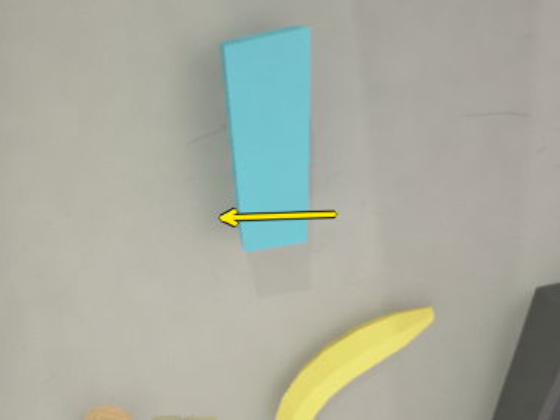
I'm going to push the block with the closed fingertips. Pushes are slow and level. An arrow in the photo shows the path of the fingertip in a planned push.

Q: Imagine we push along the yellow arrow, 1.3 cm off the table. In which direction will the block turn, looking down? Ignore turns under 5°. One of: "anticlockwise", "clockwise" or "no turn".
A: clockwise
